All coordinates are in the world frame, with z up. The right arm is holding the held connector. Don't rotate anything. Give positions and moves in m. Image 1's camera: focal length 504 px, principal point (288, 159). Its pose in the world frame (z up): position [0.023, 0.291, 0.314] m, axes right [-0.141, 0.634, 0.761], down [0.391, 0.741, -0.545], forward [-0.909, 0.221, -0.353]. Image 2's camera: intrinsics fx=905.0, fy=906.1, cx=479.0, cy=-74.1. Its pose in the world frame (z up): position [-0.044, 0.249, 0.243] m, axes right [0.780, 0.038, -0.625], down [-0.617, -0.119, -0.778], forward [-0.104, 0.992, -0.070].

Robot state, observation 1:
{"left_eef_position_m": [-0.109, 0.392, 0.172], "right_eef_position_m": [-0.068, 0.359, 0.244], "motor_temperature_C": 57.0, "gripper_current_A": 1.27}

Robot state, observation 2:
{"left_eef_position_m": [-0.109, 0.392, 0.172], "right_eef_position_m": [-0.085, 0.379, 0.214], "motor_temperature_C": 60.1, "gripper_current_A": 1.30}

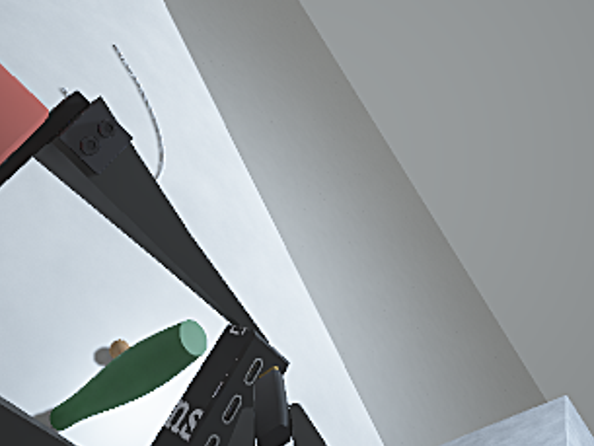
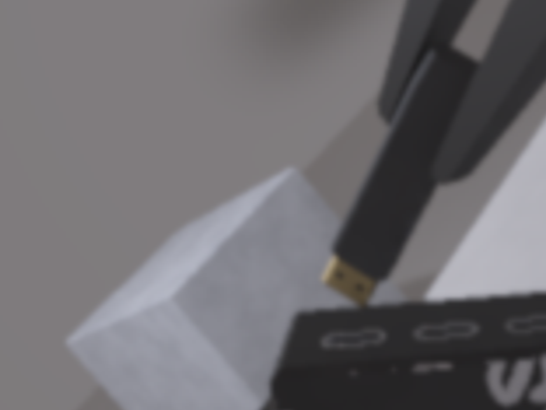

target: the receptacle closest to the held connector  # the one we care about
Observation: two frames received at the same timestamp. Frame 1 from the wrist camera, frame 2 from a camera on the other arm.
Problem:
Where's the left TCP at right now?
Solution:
[-0.109, 0.392, 0.172]
